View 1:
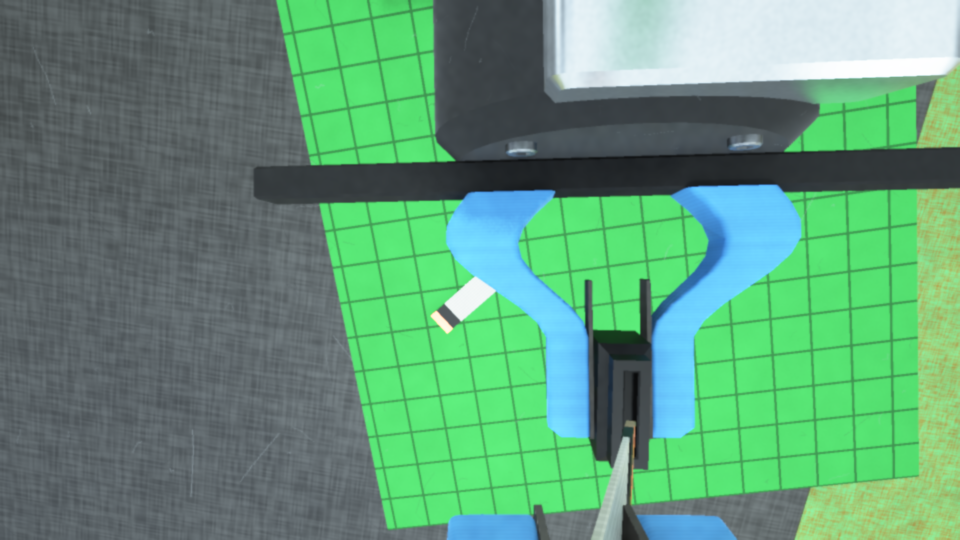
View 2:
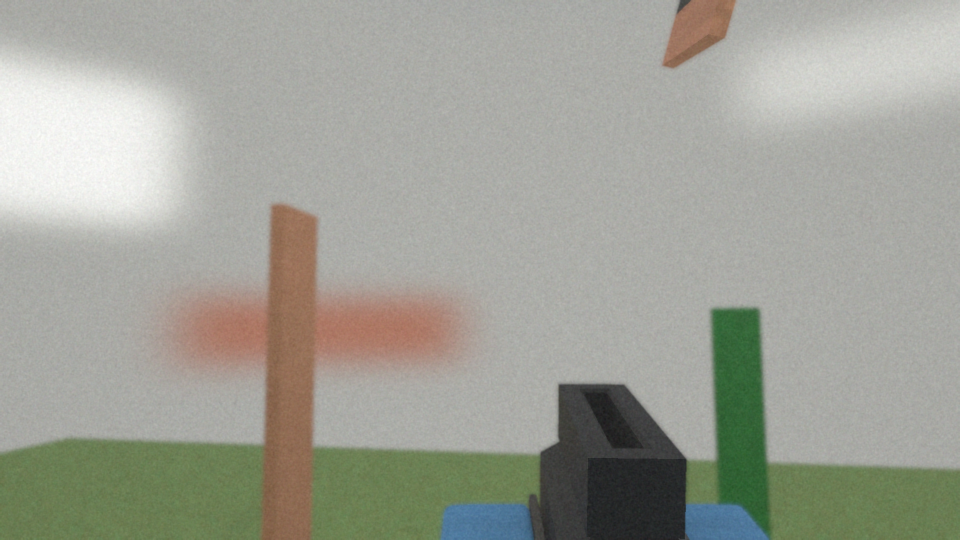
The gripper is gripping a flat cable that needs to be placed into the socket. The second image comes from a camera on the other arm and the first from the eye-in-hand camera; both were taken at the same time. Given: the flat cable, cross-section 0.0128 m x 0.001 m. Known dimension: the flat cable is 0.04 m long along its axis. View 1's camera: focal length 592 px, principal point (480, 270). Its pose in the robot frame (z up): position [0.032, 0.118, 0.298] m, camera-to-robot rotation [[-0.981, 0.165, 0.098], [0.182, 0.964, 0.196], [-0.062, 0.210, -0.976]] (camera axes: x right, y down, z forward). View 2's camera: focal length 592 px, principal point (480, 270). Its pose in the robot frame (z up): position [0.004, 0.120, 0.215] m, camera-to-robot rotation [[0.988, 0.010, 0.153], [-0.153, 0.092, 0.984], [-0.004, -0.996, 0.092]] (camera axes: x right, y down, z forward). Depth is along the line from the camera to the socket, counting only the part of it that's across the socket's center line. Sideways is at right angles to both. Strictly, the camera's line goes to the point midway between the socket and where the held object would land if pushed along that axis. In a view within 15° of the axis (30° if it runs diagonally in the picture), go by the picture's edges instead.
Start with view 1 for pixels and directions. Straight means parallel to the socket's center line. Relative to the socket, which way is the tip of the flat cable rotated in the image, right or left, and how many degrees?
Right, 8 degrees

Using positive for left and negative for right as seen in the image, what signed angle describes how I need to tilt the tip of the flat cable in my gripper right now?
8°

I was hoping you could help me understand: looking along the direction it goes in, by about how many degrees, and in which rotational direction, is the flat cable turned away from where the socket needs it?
2° clockwise

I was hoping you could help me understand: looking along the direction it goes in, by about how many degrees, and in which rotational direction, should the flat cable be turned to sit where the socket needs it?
2° counterclockwise

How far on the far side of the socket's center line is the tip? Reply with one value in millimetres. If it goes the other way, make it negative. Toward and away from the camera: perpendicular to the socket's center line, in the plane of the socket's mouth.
-3

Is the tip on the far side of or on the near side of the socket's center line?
Near side

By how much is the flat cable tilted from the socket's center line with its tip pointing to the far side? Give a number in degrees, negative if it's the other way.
13

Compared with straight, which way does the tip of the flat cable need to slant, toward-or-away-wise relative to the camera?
Toward the camera
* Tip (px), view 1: (628, 476)
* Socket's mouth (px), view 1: (631, 415)
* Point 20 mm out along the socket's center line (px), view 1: (659, 461)
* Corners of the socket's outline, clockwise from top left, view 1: (625, 372), (638, 372), (636, 457), (623, 457)
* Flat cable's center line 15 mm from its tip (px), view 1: (620, 517)
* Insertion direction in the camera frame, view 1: [0.07, -0.05, 1.00]
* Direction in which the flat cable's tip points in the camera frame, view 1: [0.29, 0.08, 0.95]
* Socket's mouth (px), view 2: (609, 413)
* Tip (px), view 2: (688, 54)
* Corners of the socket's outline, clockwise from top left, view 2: (582, 389), (606, 389), (646, 447), (613, 446)
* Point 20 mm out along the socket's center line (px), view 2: (614, 146)
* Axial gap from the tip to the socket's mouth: 26 mm
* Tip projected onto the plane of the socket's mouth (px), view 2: (679, 416)
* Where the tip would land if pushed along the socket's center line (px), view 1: (599, 410)
